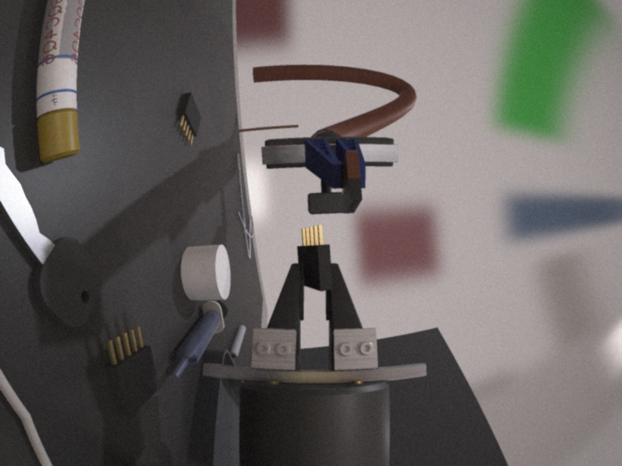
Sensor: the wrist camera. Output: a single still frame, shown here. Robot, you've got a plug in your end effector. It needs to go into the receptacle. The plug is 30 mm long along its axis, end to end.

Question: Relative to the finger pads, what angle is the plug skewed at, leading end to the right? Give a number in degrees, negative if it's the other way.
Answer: -4

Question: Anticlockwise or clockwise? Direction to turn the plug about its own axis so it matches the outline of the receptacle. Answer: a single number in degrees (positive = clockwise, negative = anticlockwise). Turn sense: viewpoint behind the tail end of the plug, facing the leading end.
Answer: -24

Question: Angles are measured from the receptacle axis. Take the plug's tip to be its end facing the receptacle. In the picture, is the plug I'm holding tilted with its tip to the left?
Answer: Yes

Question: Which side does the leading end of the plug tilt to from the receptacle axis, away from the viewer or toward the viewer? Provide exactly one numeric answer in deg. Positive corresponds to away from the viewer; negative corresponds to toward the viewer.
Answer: -7

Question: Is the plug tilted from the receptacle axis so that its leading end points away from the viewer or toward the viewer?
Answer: toward

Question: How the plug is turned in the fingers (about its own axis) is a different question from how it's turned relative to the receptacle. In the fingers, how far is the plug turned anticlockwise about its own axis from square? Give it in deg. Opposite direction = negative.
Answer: -24

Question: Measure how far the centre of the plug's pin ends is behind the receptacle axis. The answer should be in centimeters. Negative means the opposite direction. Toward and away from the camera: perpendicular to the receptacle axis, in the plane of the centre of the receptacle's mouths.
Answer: 0.0
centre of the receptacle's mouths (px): [352, 207]
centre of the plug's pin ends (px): [310, 227]
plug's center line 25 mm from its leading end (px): [314, 277]
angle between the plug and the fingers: 27 degrees
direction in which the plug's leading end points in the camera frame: [-0.07, -1.00, 0.04]
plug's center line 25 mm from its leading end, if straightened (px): [312, 278]
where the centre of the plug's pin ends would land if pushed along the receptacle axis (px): [310, 209]
